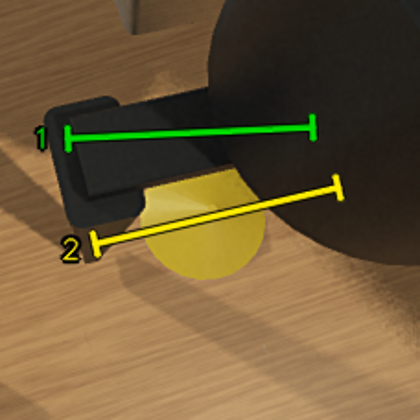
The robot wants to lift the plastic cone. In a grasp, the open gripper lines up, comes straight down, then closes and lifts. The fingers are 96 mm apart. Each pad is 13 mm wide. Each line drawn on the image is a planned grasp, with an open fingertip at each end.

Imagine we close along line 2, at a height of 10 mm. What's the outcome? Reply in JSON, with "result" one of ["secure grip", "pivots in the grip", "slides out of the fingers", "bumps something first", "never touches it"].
{"result": "slides out of the fingers"}
